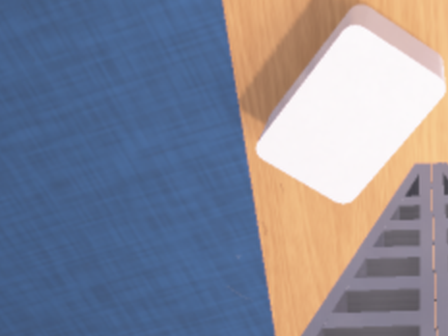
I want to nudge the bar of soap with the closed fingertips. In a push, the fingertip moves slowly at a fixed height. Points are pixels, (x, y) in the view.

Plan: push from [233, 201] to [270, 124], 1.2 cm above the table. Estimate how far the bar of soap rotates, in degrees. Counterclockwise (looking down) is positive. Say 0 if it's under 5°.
-13
